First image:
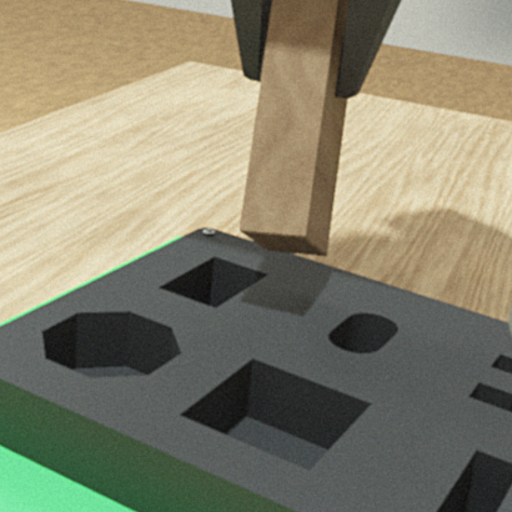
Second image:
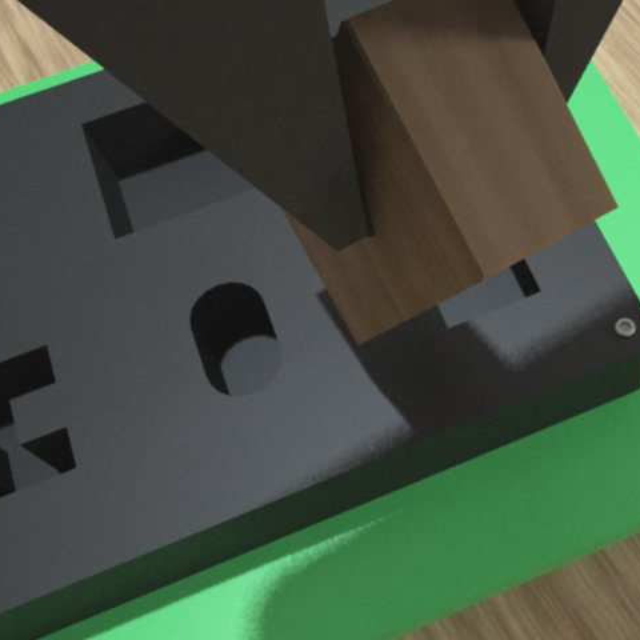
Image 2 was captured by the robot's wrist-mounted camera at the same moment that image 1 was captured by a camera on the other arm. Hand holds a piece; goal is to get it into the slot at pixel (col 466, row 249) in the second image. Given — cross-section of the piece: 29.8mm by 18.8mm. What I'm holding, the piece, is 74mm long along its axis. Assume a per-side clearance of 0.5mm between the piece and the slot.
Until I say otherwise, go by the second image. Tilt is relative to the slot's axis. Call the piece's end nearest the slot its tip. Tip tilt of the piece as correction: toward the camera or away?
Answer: As correction, the tip should be tilted 27° toward the camera.
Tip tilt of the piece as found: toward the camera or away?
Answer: As found, the tip is tilted 27° away from the camera.
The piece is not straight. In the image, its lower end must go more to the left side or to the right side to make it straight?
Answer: right
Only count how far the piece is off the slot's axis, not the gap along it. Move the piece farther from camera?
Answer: Yes
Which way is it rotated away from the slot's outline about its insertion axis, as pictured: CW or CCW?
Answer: CCW
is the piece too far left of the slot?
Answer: yes
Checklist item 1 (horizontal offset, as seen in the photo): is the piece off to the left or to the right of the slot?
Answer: Left
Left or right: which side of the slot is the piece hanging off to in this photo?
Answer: left
